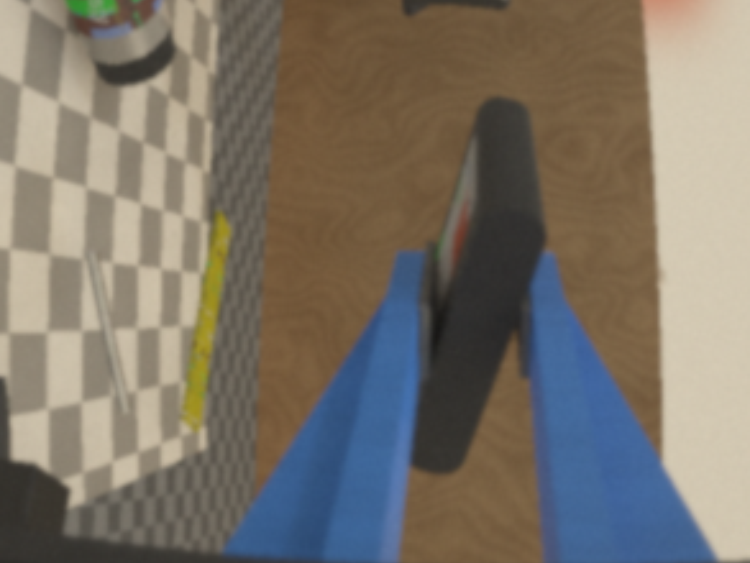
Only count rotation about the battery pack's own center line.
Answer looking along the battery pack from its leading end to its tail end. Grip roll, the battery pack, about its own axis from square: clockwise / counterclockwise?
Counterclockwise
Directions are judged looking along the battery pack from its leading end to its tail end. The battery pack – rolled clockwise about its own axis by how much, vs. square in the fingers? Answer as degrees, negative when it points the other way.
-15
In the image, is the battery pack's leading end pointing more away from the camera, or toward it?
Away
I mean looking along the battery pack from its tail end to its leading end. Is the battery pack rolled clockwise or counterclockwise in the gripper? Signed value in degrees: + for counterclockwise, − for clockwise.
-15
